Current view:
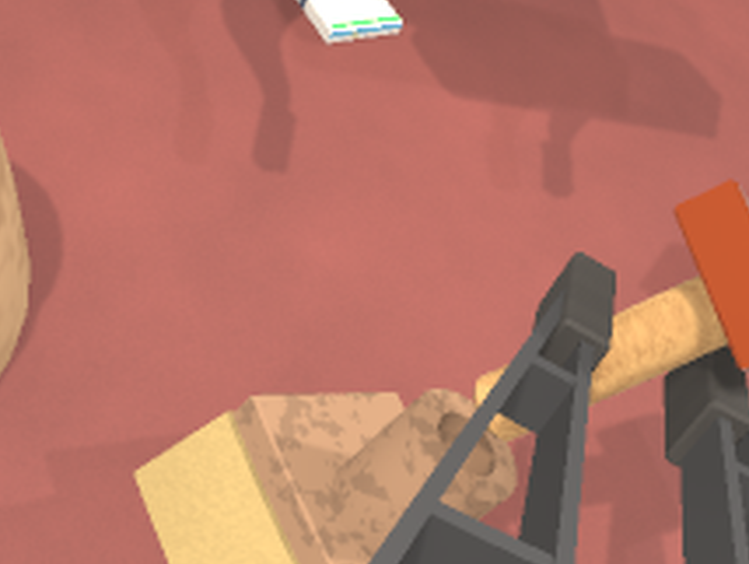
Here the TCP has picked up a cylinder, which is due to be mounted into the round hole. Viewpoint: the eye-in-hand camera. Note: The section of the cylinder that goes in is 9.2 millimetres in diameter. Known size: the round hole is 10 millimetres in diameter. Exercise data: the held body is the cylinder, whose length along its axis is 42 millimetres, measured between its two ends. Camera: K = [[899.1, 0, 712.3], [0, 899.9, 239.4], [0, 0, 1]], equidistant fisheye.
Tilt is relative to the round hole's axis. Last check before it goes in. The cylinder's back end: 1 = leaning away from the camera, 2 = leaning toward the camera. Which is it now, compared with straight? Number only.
1

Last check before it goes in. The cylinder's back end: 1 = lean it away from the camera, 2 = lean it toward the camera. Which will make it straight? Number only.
2

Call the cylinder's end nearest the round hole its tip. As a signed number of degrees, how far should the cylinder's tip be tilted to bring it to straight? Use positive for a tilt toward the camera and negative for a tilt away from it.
-7°

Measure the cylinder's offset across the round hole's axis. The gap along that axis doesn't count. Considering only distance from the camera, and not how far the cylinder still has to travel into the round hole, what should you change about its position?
Move it closer to the camera

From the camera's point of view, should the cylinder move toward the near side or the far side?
Toward the near side.

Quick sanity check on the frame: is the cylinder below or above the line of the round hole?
Above

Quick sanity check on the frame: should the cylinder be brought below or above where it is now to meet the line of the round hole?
Below

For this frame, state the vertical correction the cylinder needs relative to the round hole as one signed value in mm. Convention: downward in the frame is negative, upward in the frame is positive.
-1.5 mm

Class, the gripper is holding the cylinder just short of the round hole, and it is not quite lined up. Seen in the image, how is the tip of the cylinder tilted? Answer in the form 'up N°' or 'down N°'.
up 14°

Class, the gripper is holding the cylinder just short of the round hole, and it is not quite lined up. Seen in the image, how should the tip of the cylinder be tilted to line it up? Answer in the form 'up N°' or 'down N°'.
down 14°

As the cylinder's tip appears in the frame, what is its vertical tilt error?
Tip tilted up
